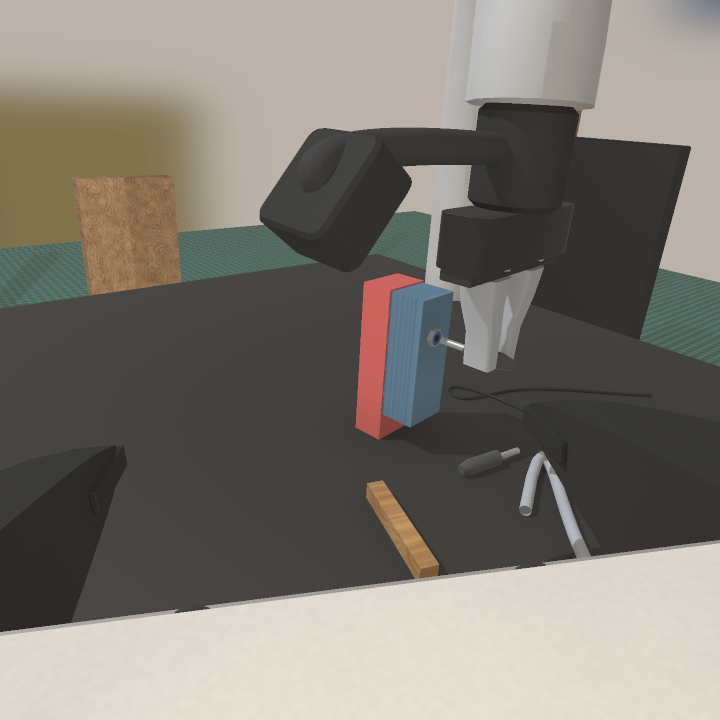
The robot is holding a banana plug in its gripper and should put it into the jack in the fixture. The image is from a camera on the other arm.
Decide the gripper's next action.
It's lined up and straight, so slide it straight in.
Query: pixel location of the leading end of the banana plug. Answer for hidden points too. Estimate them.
(441, 339)
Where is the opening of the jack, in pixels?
(436, 338)
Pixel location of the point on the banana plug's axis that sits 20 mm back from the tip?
(470, 350)
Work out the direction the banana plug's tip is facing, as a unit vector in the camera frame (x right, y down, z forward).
[-0.73, -0.31, 0.61]
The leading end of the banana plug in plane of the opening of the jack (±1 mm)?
No
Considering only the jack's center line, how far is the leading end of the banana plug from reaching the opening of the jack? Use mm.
2.9 mm
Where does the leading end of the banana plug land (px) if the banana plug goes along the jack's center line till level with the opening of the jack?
(437, 338)
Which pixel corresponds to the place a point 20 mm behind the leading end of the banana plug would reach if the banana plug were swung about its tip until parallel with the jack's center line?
(470, 350)
